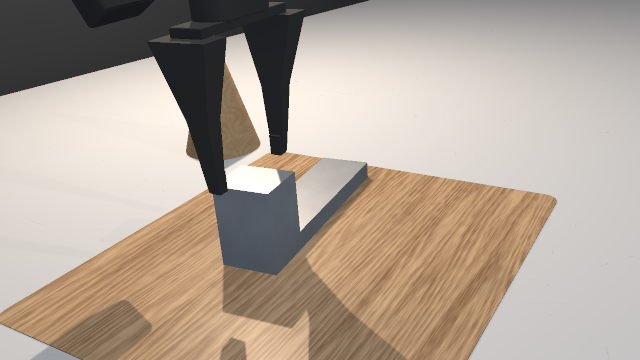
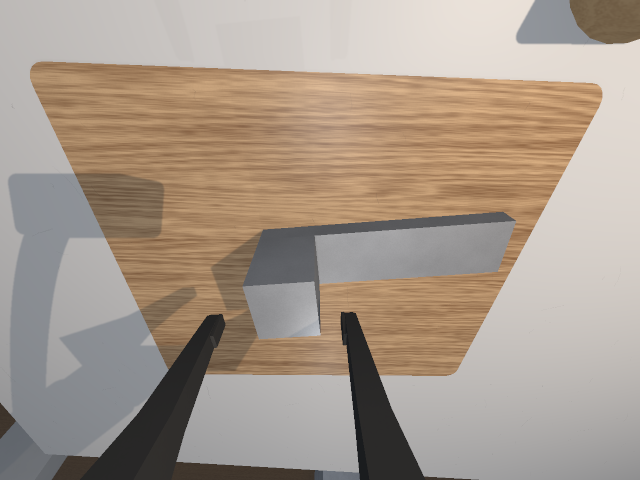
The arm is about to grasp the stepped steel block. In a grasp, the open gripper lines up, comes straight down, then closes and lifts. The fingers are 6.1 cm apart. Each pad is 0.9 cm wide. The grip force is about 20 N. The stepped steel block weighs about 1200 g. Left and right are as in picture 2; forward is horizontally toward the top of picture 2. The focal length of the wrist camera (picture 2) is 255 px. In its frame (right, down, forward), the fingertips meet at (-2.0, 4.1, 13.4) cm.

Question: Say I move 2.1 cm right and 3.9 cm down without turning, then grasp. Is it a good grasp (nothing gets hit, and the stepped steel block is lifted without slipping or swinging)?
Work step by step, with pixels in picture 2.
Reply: Open fingertips: (274, 272) and (367, 270)
Their height above the table: 2.5 cm
Way in: a finger hits the stepped steel block at (261, 306).
Answer: No
